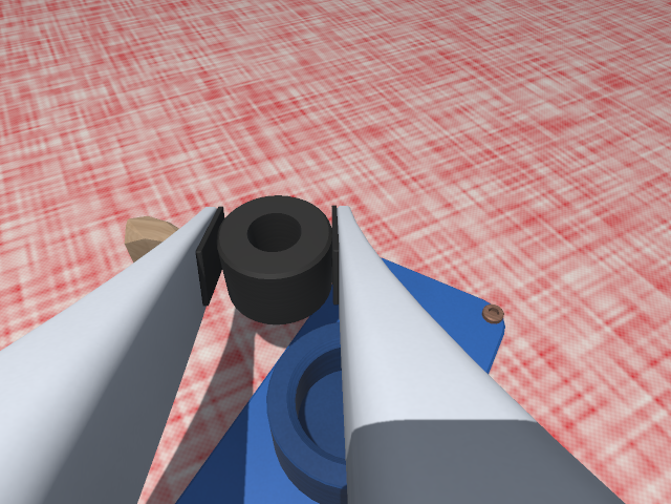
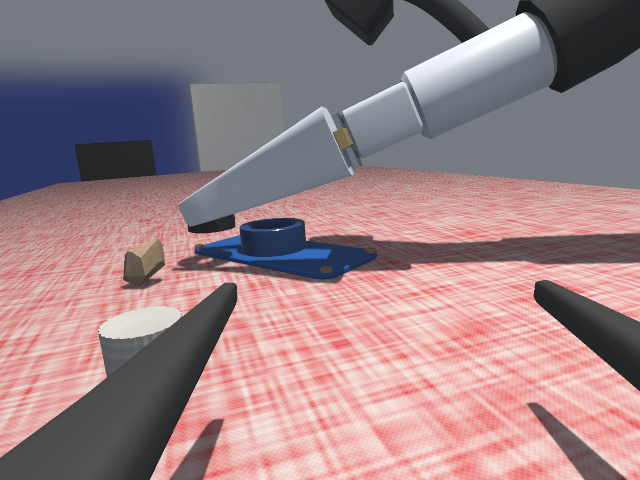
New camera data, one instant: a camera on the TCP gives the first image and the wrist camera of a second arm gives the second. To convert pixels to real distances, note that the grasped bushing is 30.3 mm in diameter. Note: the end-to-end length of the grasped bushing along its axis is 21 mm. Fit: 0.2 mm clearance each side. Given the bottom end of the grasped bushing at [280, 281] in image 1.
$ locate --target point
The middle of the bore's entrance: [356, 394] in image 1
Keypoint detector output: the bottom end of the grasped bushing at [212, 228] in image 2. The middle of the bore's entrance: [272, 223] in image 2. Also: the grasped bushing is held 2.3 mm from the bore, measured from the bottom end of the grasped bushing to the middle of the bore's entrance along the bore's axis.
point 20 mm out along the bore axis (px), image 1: [359, 353]
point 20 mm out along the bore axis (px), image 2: [269, 194]
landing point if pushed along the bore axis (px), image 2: [212, 231]
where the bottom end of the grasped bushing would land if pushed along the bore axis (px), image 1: [280, 286]

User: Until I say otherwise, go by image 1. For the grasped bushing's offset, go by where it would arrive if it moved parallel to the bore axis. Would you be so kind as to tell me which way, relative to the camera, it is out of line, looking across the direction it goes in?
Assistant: Away from the camera

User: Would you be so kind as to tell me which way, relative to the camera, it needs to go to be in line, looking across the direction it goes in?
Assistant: Toward the camera

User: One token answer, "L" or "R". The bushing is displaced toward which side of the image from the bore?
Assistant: L

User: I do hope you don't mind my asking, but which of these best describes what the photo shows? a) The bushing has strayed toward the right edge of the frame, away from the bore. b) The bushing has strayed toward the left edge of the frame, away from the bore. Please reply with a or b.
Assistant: b
